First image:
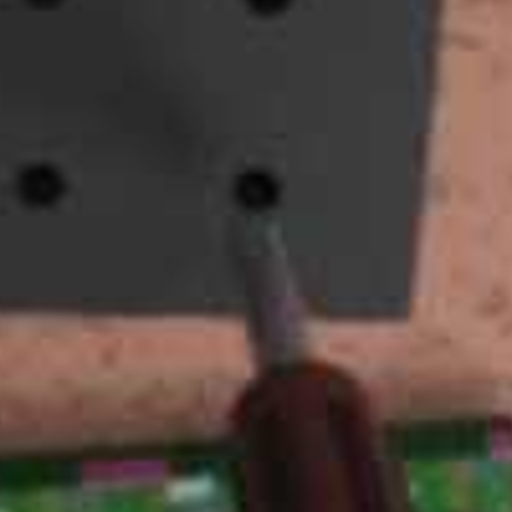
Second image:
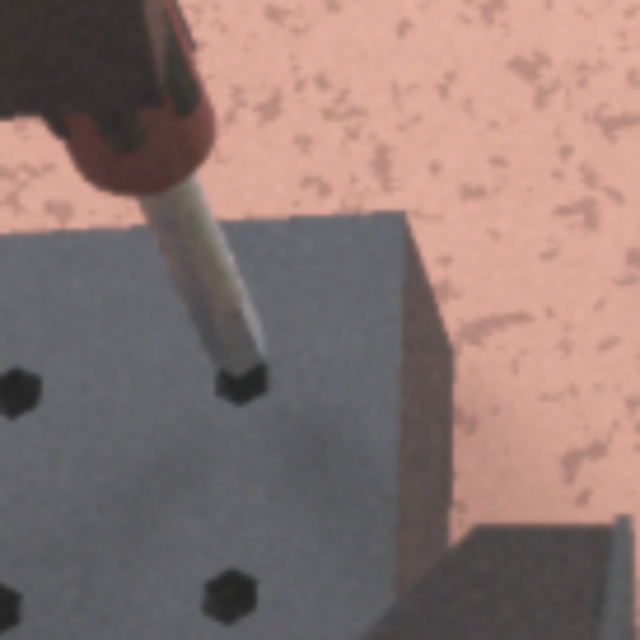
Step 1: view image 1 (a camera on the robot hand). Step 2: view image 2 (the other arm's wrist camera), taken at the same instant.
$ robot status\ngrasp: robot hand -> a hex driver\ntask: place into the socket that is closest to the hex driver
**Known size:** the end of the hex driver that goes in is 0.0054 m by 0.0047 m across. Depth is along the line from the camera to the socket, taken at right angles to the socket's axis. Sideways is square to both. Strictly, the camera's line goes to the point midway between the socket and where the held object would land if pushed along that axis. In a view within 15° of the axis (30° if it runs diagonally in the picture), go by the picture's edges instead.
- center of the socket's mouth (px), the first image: [255, 190]
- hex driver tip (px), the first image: [250, 234]
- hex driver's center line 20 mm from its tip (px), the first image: [276, 331]
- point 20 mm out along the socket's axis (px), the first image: [269, 280]
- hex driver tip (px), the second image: [239, 352]
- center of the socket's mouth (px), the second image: [242, 380]
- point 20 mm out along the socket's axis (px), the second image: [192, 279]
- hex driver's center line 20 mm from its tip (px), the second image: [188, 236]
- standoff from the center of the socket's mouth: 7 mm
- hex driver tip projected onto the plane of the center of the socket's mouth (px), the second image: [256, 387]
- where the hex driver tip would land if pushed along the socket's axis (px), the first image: [246, 203]
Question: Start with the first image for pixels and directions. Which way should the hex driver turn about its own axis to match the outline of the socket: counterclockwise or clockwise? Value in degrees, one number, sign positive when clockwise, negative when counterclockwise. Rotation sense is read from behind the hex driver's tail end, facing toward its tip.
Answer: +2
